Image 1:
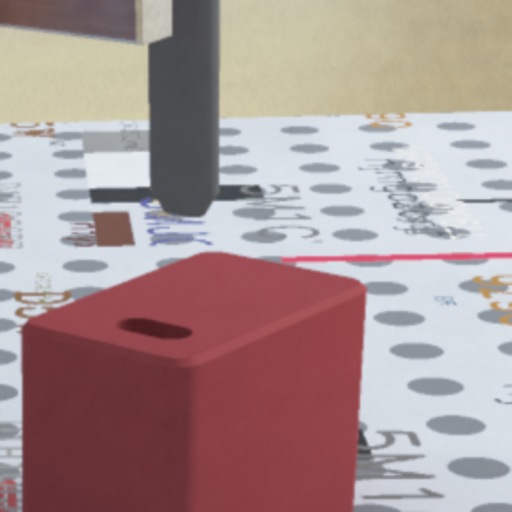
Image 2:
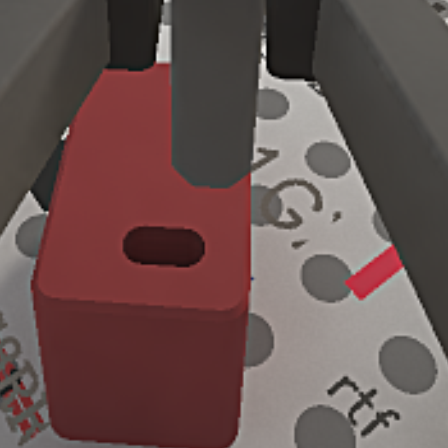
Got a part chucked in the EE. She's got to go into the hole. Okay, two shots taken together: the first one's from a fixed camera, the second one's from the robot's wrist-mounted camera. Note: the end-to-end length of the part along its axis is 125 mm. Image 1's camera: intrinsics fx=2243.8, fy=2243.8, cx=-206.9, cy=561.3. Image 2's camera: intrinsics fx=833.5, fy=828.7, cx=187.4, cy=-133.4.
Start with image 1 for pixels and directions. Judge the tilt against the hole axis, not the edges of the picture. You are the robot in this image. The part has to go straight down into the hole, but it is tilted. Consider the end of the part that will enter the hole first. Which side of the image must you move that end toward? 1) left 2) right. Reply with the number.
1
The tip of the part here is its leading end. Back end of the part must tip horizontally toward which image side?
Right
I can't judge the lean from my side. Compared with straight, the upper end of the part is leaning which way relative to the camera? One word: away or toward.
toward
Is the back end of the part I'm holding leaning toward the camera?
Yes.
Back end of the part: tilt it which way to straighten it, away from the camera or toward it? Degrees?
Away from the camera, 2°
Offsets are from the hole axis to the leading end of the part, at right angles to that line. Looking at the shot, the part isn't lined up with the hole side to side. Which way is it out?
Right
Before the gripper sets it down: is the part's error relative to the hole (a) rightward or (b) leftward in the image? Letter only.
a
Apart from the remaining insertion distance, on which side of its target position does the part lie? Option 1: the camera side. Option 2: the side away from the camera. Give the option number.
1
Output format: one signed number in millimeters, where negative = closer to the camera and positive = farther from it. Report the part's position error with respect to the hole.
-6.8
